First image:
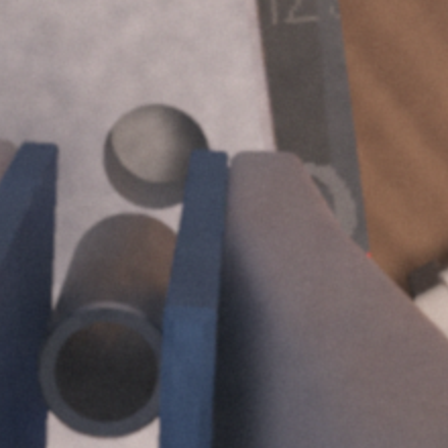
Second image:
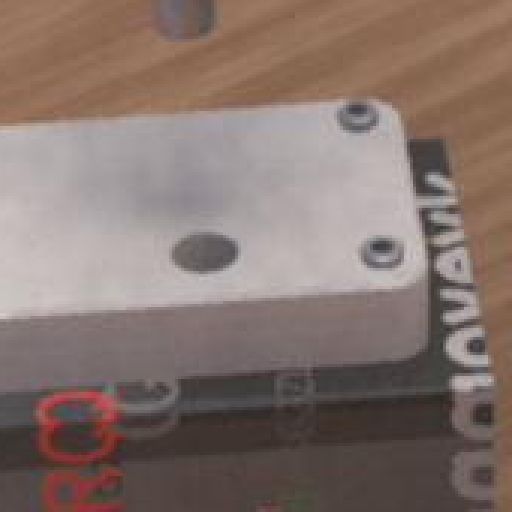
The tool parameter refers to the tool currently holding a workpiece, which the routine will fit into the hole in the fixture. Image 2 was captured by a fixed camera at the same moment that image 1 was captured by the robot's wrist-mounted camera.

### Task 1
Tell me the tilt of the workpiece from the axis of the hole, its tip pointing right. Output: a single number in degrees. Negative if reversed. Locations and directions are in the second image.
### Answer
0
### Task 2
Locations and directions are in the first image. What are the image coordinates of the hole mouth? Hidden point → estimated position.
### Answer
(156, 156)
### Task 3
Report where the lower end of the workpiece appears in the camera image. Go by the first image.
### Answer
(130, 271)
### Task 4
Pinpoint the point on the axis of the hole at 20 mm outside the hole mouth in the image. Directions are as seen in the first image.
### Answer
(142, 214)
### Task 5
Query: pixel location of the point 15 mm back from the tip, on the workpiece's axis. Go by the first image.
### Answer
(114, 337)
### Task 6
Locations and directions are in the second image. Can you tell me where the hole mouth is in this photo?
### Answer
(204, 252)
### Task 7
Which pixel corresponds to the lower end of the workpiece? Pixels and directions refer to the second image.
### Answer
(184, 22)
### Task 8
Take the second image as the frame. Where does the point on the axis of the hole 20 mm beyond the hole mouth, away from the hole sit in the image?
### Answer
(195, 118)
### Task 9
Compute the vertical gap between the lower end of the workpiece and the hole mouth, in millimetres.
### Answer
33.4
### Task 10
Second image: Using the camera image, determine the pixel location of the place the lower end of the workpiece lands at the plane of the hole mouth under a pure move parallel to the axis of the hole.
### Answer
(199, 252)
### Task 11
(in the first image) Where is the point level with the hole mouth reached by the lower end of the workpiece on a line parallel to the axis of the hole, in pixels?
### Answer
(156, 164)
